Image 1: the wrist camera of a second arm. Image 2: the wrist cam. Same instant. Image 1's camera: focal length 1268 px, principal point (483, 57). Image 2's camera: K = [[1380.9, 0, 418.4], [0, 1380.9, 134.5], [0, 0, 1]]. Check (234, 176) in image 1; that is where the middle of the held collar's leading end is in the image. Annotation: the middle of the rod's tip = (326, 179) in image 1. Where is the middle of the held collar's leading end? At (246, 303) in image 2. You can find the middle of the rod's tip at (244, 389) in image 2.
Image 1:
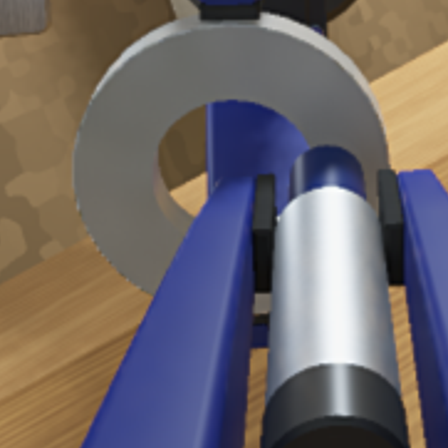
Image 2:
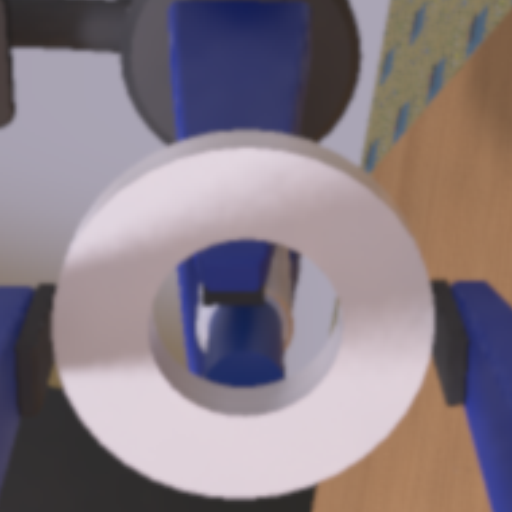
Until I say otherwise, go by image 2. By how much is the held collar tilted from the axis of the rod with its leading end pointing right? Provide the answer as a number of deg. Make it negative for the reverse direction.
-0.3

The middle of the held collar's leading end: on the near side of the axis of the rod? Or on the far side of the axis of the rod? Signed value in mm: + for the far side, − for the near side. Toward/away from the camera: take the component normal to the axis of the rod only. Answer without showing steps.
-13

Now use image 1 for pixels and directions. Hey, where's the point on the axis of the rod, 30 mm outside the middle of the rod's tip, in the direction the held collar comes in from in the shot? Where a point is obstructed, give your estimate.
(324, 105)

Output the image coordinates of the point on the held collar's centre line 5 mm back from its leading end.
(236, 162)

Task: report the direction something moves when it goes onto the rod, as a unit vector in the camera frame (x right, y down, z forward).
[0.13, 0.30, -0.95]

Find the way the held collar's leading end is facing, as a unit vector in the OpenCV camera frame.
[0.13, 0.29, -0.95]

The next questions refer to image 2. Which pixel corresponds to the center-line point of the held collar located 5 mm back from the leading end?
(246, 321)

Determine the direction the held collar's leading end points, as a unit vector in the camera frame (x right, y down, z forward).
[-0.12, -0.28, 0.95]

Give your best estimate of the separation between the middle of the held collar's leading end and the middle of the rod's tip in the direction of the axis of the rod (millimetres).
3 mm

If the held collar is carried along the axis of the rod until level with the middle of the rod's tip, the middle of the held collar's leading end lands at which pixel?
(246, 294)

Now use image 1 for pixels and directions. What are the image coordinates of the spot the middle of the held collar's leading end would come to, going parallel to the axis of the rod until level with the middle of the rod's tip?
(232, 184)

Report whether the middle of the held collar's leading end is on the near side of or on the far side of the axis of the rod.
far side
